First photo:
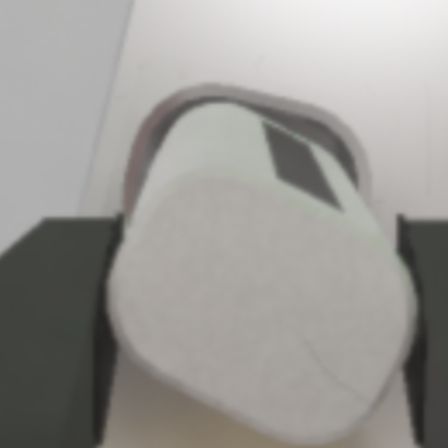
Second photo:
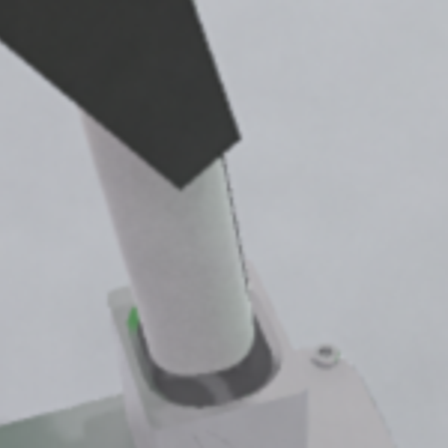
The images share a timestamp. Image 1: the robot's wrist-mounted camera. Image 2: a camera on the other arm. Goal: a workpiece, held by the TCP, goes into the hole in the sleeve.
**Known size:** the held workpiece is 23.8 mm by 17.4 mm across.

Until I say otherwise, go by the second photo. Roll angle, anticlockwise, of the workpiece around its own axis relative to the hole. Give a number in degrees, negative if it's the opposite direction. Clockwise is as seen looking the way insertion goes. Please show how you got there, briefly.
Across its tip, its midline runs from [154, 325] to [247, 313]
Matched to the hole, that would run from [156, 334] to [245, 305]
So it's rolled about 14° clockwise
Answer: -14
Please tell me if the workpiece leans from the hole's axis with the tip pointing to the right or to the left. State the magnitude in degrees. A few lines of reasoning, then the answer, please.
Tip at [200, 319]
30 mm back along its center line: [170, 191]
If it were straight, that would be at [188, 181]
The difference has a component of 19.1 px to the left
At about 6.72 px/mm, that's 19.1 / 6.72 = 2.8 mm
Its back end leans asin(2.8 / 30) = 5° that way, so its tip points to the right
Answer: 5° right
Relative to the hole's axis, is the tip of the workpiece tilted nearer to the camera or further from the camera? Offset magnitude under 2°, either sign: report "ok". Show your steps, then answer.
If it were straight, the workpiece would be seen about 44° from end-on
It's seen about 41° from end-on
Its back end leans 44 - 41 = 3° nearer to the camera, so its tip points further from the camera
Answer: Further
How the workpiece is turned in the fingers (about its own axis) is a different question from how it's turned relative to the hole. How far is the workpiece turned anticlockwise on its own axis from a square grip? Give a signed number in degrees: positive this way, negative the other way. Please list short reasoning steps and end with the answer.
Across its tip, its midline runs from [154, 325] to [247, 313]
Square in the fingers, that would run from [159, 341] to [241, 298]
So it's rolled about 27° clockwise
Answer: -27
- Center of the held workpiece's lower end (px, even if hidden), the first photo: [249, 192]
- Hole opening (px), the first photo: [247, 189]
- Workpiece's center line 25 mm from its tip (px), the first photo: [253, 224]
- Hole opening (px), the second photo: [203, 338]
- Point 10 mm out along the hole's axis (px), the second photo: [199, 296]
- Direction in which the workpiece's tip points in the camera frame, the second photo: [0.14, 0.65, 0.75]
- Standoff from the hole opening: 4.9 mm
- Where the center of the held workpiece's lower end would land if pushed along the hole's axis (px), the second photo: [202, 339]
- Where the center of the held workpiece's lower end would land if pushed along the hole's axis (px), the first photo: [249, 191]
